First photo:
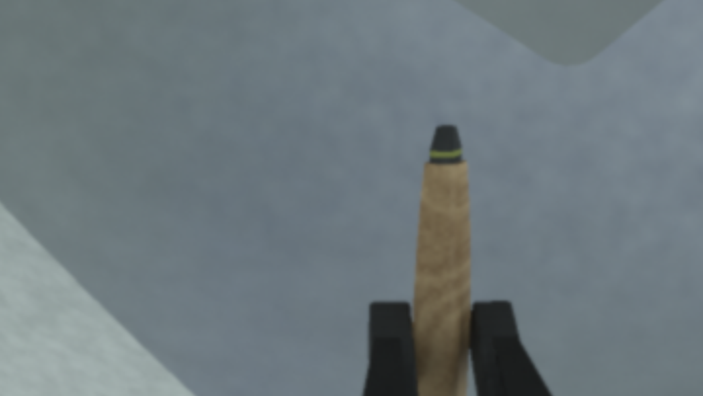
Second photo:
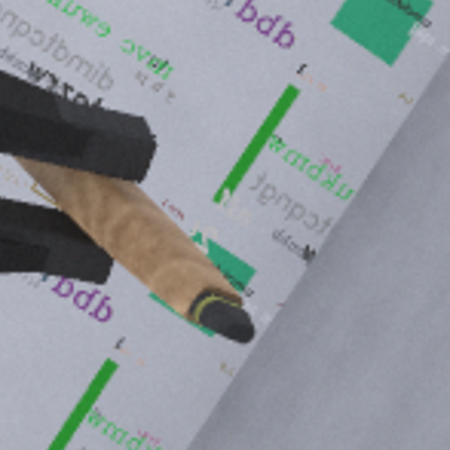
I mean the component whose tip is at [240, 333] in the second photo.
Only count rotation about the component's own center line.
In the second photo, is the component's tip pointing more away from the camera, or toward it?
toward
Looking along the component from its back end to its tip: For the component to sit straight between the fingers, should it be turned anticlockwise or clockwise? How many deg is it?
18 deg clockwise
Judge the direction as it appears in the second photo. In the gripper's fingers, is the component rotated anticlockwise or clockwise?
clockwise
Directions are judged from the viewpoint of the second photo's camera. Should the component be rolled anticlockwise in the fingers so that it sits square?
yes
